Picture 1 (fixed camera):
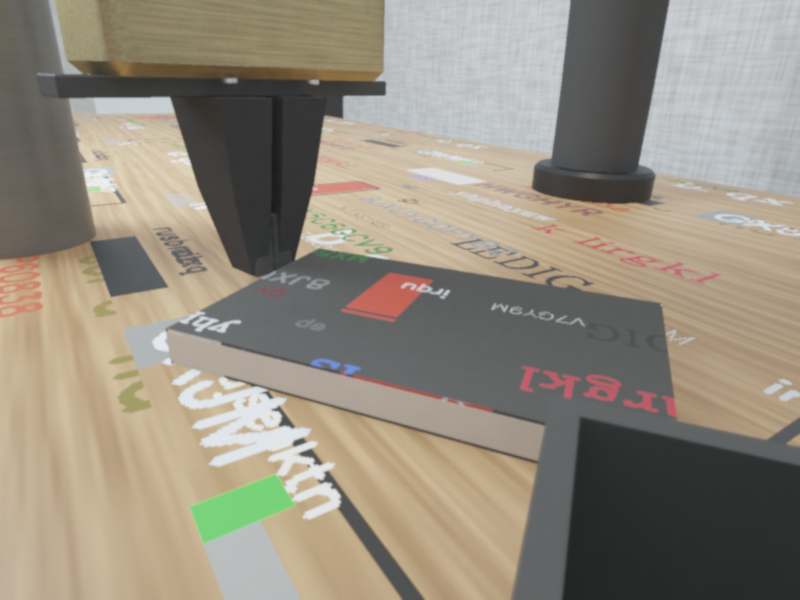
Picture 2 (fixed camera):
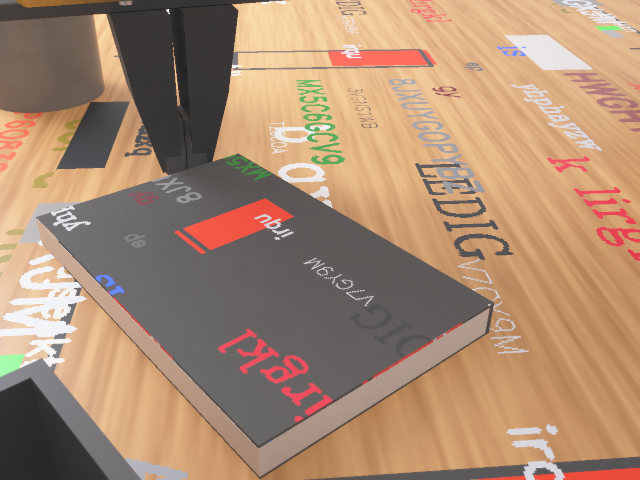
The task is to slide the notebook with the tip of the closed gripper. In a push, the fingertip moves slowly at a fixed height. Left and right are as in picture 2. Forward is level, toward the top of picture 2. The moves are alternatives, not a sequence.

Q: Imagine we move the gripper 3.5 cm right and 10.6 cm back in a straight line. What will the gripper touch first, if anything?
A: The notebook

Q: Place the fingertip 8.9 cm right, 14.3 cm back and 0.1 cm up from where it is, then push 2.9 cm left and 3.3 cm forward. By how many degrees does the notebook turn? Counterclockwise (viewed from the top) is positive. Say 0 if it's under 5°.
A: 0

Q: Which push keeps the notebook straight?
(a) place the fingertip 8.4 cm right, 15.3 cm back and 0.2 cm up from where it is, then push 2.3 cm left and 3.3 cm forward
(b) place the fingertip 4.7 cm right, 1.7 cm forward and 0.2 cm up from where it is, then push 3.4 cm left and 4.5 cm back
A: (a)

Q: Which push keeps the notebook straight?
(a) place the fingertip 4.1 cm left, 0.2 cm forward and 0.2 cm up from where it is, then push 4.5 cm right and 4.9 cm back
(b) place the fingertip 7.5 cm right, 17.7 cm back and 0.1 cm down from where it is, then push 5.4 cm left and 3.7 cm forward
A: (a)

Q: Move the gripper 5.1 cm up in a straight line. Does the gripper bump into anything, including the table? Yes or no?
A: No

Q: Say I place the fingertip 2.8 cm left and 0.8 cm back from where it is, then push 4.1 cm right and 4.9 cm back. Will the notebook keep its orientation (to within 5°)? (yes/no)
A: yes
